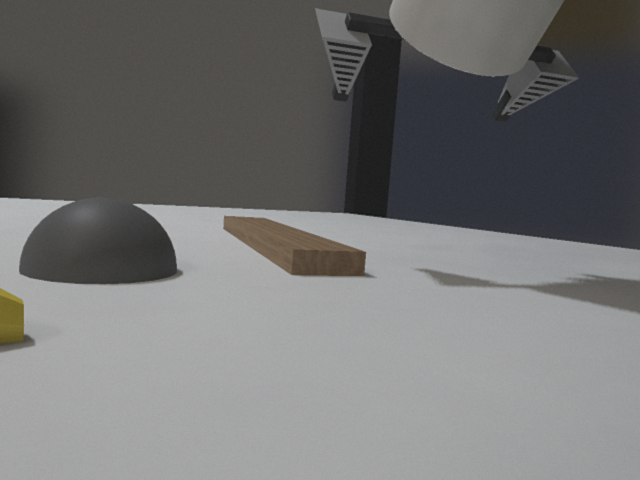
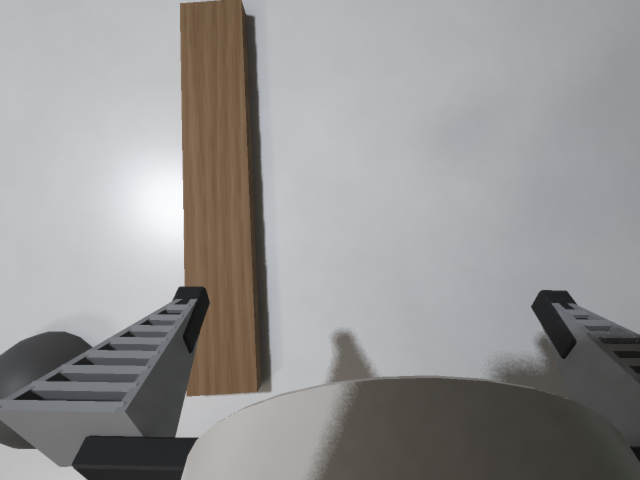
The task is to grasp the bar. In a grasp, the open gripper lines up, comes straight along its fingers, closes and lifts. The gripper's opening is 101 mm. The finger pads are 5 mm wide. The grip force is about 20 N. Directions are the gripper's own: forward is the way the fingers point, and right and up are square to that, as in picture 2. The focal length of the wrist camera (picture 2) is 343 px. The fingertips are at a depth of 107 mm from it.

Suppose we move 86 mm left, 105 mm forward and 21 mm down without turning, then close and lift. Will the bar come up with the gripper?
Yes

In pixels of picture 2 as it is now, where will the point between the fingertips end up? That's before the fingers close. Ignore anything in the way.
(205, 186)

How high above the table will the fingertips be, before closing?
9 mm

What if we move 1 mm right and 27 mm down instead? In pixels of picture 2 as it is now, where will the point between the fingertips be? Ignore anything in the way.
(367, 347)

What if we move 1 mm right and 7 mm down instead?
(371, 312)

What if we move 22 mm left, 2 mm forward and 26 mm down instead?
(301, 340)

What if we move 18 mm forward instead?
(365, 259)

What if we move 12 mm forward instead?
(365, 271)

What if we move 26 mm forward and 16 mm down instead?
(360, 274)

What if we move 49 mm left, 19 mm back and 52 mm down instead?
(227, 431)

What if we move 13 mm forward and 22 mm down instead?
(361, 310)
